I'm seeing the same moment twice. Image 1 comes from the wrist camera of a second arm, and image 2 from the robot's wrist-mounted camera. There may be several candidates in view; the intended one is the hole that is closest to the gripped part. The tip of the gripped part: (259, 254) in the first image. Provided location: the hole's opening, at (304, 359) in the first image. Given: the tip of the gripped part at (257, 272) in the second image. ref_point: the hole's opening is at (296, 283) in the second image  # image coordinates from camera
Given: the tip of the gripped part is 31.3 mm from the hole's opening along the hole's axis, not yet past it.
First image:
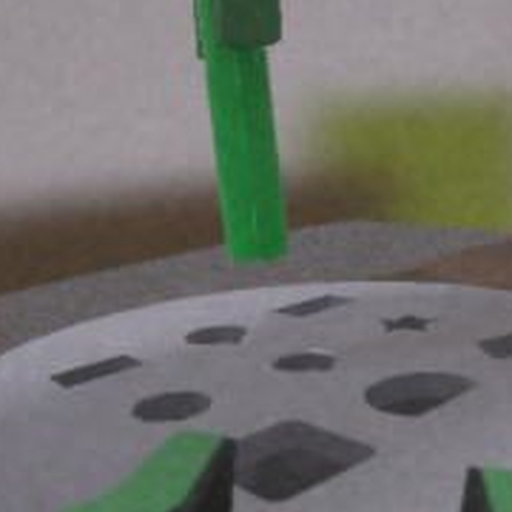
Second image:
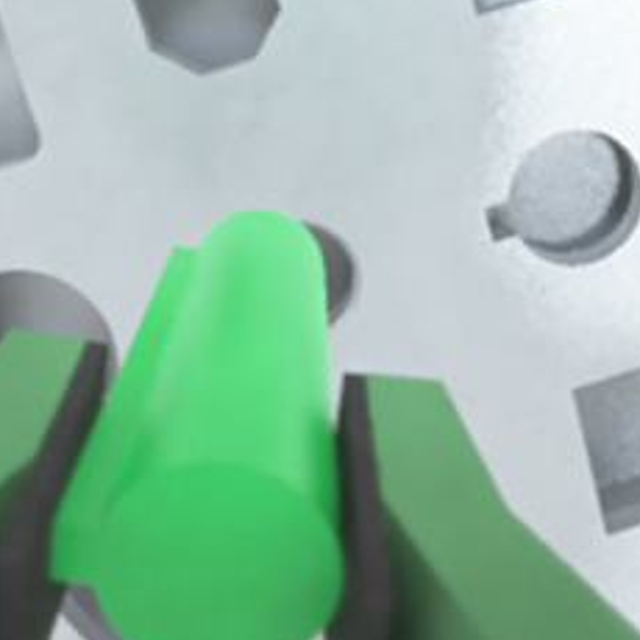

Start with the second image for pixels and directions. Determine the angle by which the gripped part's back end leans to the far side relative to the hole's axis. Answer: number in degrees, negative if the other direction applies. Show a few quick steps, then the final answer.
Tip at (257, 272)
50 mm back along its center line: (235, 434)
If it were straight, that would be at (238, 463)
The difference has a component of 28.5 px to the near side
At about 11.3 px/mm, that's 28.5 / 11.3 = 2.5 mm
Its back end leans asin(2.5 / 50) = 3° that way, so its tip points to the far side
So: -3
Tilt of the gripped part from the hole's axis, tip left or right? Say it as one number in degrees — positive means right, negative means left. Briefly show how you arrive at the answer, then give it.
Tip at (257, 272)
50 mm back along its center line: (235, 434)
If it were straight, that would be at (238, 463)
The difference has a component of 4.1 px left
At about 12.71 px/mm, that's 4.1 / 12.71 = 0.3 mm
Its back end leans asin(0.3 / 50) = 0° that way
So: 0
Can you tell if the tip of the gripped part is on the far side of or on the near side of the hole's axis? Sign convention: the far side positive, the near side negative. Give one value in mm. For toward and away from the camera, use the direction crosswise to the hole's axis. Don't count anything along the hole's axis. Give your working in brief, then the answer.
The second image: tip at (257, 272), hole at (296, 283)
The first image: tip at (259, 254), hole at (304, 359)
Let g be the gap along the axis, d the offset away from the second image's camera, and s the offset to the right in the second image
s ≈ -5.1 mm
In the second image it looks -1.2 mm out along the axis: 0.31 g + 0.95 d + 0.04 s = -1.2
In the first image it looks 27.1 mm out along the axis: 0.95 g + 0.11 d + 0.29 s = 27.1
Solving: g = 31.4 mm, d = -11.3 mm
So: -11.3
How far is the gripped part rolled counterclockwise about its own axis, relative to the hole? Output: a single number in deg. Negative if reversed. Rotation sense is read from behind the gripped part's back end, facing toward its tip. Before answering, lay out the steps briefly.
Across its tip, its midline runs from (182, 263) to (333, 281)
Matched to the hole, that would run from (185, 293) to (330, 251)
So it's rolled about 24° clockwise
So: -24
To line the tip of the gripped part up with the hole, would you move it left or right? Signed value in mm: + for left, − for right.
-5.1
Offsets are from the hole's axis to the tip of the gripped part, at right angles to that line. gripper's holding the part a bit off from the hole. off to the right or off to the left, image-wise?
to the left
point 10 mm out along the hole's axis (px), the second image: (296, 306)
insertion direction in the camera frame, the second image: [0.03, -0.19, 0.98]
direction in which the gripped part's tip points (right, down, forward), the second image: [0.04, -0.14, 0.99]
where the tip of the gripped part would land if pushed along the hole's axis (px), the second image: (264, 205)
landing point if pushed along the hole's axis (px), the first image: (270, 373)
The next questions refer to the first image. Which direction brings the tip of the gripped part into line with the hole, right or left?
right
